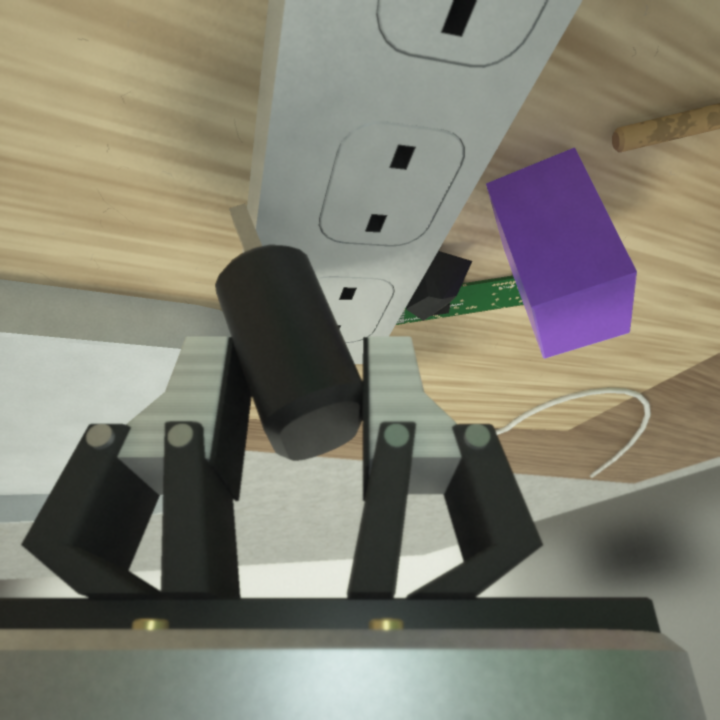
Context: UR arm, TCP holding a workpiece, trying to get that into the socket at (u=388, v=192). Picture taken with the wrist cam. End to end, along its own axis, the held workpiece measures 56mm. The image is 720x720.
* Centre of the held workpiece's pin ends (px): (246, 240)
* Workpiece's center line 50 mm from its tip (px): (313, 411)
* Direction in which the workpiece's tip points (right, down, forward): [-0.38, -0.85, 0.36]
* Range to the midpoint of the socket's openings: 13.9 cm
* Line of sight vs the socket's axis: 45.5°
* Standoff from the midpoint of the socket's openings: 2.8 mm
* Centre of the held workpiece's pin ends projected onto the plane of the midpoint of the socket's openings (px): (246, 232)
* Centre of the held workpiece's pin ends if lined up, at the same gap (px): (390, 200)
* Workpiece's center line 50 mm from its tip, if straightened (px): (257, 418)
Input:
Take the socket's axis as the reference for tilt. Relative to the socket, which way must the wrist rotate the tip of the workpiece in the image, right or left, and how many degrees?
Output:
Right, 13.5 degrees
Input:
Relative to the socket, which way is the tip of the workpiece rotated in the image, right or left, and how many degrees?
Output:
Left, 13.5 degrees
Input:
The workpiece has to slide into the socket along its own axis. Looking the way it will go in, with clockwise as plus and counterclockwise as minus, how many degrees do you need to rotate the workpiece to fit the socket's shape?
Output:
+14.7°
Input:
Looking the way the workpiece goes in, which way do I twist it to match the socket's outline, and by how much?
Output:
Clockwise, 14.7°
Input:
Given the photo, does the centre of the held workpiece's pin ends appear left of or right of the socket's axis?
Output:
Left
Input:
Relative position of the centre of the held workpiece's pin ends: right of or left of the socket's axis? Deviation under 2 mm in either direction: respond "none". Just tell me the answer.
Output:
Left
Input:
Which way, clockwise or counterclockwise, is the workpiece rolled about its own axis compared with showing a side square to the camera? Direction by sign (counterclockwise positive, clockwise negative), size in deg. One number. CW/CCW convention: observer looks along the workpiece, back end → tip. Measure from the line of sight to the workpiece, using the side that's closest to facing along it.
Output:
-3.5
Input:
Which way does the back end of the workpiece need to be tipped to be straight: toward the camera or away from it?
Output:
The back end needs to be tipped toward the camera.
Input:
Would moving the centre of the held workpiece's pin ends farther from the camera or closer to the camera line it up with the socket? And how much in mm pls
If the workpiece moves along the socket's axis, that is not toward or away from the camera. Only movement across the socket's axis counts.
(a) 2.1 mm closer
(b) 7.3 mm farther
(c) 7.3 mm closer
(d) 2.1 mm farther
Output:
c
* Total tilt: 14.6°
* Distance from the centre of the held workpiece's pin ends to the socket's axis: 38.4 mm
